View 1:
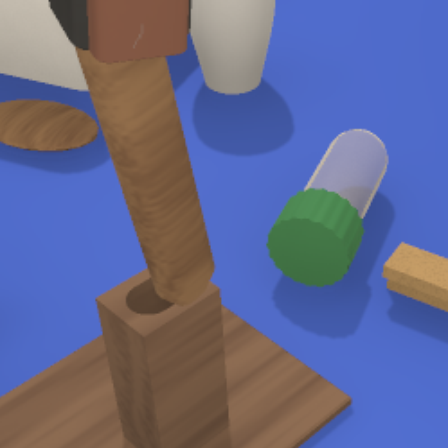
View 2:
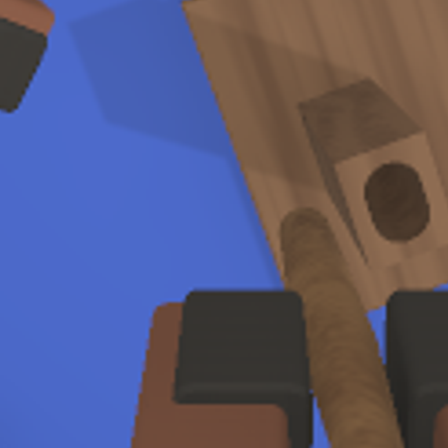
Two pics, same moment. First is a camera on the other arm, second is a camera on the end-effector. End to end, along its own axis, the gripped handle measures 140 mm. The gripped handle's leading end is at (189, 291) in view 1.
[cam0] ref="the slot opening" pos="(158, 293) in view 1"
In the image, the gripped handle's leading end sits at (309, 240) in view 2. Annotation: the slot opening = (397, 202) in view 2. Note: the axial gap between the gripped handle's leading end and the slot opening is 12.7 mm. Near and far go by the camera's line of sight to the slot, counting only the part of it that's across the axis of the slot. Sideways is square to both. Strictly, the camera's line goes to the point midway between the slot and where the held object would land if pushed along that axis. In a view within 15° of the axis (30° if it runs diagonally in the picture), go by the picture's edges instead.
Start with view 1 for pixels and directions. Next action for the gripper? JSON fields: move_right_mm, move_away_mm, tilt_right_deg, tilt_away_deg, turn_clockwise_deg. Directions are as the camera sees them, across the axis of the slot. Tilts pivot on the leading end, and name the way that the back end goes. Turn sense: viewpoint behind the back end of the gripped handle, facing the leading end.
{"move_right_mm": -5.4, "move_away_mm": 14.4, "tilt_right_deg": 7, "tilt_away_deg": 7, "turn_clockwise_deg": 3}
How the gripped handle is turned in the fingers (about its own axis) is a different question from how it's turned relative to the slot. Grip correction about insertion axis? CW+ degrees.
+23°
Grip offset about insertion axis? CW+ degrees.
-23°
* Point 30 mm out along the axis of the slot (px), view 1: (140, 161)
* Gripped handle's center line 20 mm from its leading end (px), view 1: (165, 208)
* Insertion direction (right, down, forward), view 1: [-0.02, 0.72, 0.69]
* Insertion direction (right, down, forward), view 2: [-0.09, -0.21, 0.97]
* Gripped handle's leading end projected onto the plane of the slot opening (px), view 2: (297, 213)
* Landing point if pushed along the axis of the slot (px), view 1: (194, 343)
